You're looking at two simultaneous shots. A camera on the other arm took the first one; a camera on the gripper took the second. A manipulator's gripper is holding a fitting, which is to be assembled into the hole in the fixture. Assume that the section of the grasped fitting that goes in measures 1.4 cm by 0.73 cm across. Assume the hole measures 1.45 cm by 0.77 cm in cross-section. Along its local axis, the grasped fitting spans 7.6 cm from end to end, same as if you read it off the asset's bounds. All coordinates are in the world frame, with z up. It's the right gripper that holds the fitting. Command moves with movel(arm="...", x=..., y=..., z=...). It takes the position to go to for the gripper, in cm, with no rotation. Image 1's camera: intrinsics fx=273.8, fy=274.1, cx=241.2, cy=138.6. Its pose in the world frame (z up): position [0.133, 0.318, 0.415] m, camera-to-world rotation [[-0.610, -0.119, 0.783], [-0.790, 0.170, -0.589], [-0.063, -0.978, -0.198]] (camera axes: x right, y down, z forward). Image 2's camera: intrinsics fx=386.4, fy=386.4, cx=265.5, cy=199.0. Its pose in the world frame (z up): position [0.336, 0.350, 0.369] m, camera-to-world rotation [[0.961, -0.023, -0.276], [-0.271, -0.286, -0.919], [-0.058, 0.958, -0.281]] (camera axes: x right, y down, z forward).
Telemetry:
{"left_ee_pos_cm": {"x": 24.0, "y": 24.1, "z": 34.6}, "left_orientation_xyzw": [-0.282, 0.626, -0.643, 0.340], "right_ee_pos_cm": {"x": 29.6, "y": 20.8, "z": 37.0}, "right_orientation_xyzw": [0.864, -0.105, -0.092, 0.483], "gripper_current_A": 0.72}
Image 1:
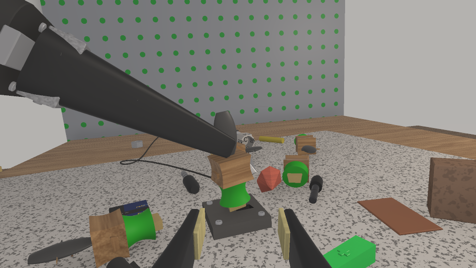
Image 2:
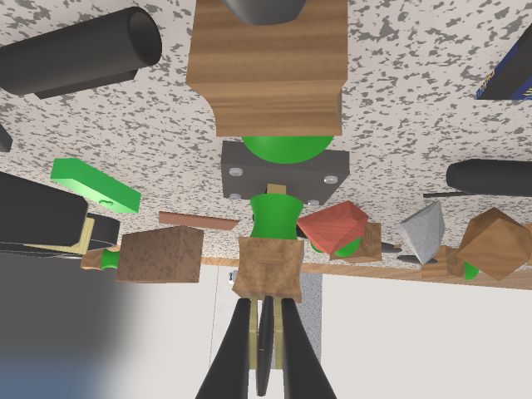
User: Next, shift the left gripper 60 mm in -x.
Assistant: movel(arm="left", x=18.0, y=24.1, z=34.6)
